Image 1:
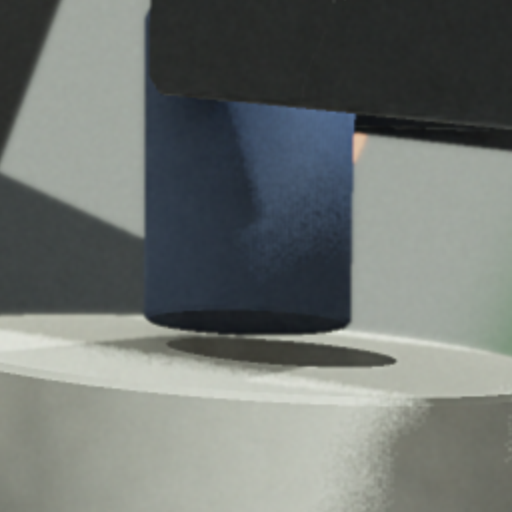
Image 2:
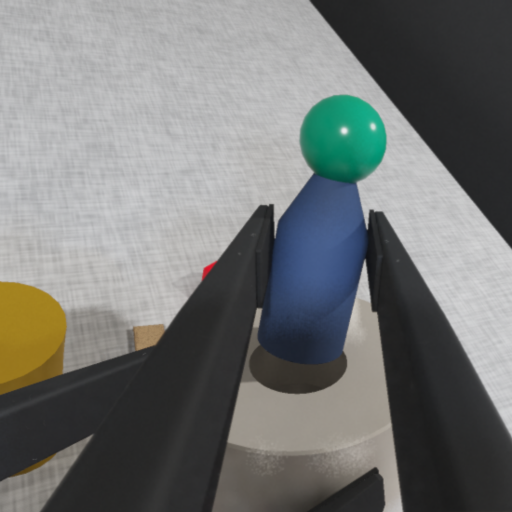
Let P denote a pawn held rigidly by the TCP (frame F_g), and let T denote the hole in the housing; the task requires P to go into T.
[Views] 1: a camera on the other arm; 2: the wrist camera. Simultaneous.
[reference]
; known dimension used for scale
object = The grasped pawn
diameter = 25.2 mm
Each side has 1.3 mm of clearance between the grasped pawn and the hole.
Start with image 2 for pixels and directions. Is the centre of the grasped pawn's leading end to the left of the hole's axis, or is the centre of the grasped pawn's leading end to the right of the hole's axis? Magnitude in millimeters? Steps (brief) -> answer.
Leading end at (300, 342), hole at (298, 361)
Gap along the axis ≈ 2.7 mm
Pushed straight in, it lands at (300, 350)
Its miss has a component of 1.2 px right
Scale that way ≈ 3.48 px/mm
Offset = 1.2 / 3.48 = 0.3 mm
So: right, 0.3 mm

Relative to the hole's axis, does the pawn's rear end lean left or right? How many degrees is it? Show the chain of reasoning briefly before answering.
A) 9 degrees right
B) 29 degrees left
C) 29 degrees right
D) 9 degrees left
Leading end at (300, 342)
50 mm back along its center line: (335, 175)
If it were straight, that would be at (304, 178)
The difference has a component of 31.7 px right
At about 3.93 px/mm, that's 31.7 / 3.93 = 8.1 mm
Its rear end leans asin(8.1 / 50) = 9° that way, so its leading end points left
So: A

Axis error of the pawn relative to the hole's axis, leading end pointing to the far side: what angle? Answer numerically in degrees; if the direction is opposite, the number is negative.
-8

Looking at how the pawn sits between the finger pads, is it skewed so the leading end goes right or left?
left

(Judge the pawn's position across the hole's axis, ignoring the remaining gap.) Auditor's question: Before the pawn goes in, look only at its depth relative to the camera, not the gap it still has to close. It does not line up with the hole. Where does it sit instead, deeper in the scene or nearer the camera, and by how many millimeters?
Deeper in the scene, 5.1 mm

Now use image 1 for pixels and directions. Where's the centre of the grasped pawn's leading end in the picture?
(248, 324)

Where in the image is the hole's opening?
(283, 351)

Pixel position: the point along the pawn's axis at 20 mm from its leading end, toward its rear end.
(249, 157)

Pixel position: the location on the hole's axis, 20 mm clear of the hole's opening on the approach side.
(293, 178)

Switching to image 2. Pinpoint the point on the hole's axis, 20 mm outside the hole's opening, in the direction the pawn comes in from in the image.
(300, 301)

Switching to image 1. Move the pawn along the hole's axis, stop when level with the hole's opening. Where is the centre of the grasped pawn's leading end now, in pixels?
(247, 346)

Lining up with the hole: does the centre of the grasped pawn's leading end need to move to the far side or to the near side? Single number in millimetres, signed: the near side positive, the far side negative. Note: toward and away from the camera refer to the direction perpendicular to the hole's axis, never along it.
2.7

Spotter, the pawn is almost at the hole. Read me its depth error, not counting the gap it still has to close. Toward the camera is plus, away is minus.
-2.7 mm

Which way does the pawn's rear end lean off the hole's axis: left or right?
left

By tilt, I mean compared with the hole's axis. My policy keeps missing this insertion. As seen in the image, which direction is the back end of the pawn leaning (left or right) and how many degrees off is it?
Left, 3 degrees
